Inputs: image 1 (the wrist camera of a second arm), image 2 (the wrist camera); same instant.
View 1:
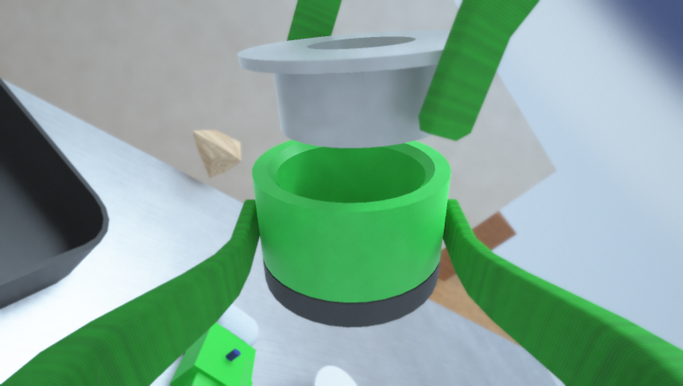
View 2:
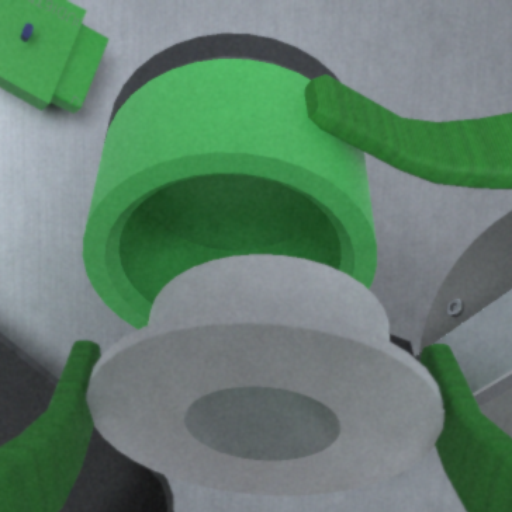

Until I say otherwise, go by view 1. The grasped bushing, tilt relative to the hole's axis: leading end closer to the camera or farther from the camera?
closer
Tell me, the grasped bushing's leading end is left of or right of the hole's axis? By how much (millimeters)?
3.2 mm right
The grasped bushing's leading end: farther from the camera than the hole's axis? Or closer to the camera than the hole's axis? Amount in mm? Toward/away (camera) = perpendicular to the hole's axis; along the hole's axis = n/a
5.5 mm closer
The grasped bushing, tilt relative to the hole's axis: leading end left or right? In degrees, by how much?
3° right
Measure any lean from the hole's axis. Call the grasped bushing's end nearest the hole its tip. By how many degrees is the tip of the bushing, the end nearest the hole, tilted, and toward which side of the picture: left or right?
3° to the right
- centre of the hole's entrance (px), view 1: (350, 163)
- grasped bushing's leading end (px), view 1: (364, 119)
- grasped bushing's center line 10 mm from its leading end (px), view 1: (362, 73)
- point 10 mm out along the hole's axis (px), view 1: (350, 124)
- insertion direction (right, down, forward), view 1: [0.02, 0.89, 0.46]
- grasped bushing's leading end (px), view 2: (268, 333)
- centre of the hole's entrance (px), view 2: (229, 269)
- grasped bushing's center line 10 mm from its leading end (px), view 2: (264, 389)
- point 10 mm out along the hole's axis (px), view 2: (227, 317)
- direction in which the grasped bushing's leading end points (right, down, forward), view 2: [0.08, -0.81, 0.58]
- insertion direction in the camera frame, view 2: [0.03, -0.80, 0.60]
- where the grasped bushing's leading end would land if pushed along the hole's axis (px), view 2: (267, 272)
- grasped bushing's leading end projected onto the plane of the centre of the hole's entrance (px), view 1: (363, 172)
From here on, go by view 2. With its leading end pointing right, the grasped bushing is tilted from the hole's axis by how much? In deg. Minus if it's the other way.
3
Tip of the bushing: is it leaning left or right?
Right.
